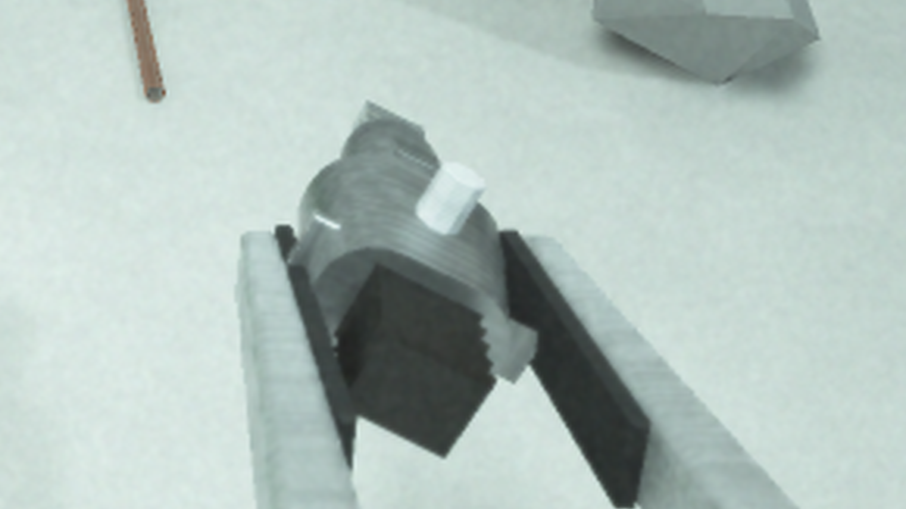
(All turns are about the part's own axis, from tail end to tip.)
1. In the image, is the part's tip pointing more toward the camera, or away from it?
away
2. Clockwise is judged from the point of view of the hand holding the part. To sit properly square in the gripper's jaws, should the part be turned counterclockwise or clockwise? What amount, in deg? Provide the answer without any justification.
counterclockwise, 23°
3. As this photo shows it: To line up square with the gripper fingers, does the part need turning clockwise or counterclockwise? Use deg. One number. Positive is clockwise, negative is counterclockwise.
-23
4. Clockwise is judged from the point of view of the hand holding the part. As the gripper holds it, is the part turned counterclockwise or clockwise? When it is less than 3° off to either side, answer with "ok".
clockwise
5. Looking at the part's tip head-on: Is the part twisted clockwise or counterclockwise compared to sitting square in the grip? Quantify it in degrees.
counterclockwise, 23°
